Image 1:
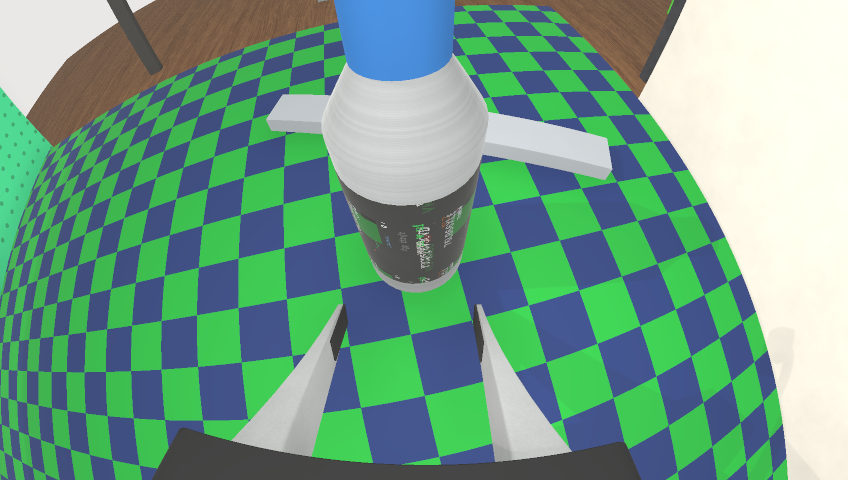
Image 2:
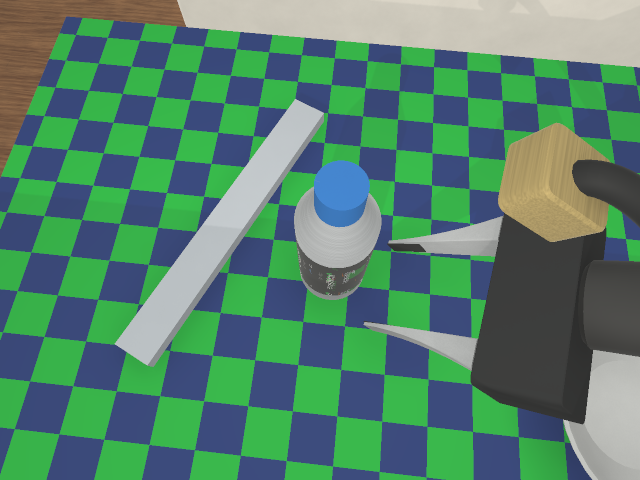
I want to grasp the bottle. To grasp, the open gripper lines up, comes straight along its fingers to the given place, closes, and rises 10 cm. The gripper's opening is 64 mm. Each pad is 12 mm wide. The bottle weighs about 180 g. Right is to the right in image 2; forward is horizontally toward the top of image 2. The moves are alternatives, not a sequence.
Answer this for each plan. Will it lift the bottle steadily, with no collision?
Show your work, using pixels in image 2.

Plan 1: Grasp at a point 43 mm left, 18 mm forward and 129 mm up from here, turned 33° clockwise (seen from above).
Open fingertips: [278, 221] and [375, 154]
Their height above the table: 137 mm
Way in: clear.
The fingers overlap it by 19 mm from their tips.
Width at the pads: 27 mm
Once gripped, the pads press on it head-on.
Weight: about 180 g
Center of mass: [335, 242]
The pads can hold that.
Answer: Yes.

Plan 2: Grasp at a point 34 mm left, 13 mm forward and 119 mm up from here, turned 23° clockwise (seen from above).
Open fingertips: [304, 245] and [383, 165]
Their height above the table: 127 mm
Way in: clear.
The fingers overlap it by 18 mm from their tips.
Width at the pads: 27 mm
Once gripped, the pads press on it head-on.
Weight: about 180 g
Center of mass: [335, 242]
The pads can hold that.
Answer: Yes.

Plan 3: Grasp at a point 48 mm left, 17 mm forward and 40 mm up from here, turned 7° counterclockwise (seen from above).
Open fingertips: [308, 290] and [327, 206]
Their height above the table: 48 mm
Way in: clear.
The fingers overlap it by 54 mm from their tips.
Width at the pads: 51 mm
Once gripped, the pads press on it head-on.
Weight: about 180 g
Center of mass: [335, 242]
The pads can hold that.
Answer: Yes.

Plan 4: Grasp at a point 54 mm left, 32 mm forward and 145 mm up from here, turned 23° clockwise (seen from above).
Open fingertips: [262, 190] and [349, 108]
Their height above the table: 152 mm
Way in: clear.
Between the pads: nothing. They close 6 mm to the side of it.
Answer: No.

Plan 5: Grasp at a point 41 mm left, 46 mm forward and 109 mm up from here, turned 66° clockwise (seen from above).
Open fingertips: [276, 164] and [386, 156]
Their height above the table: 117 mm
Way in: clear.
The fingers overlap it by 50 mm from their tips.
Width at the pads: 26 mm
Once gripped, the pads press on it head-on.
Weight: about 180 g
Center of mass: [335, 242]
The pads can hold that.
Answer: Yes.

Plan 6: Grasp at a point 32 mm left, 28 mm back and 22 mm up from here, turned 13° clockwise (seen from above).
Open fingertips: [316, 354] and [362, 278]
Their height above the table: 30 mm
Way in: a finger hits the bottle at [362, 274].
Answer: No.
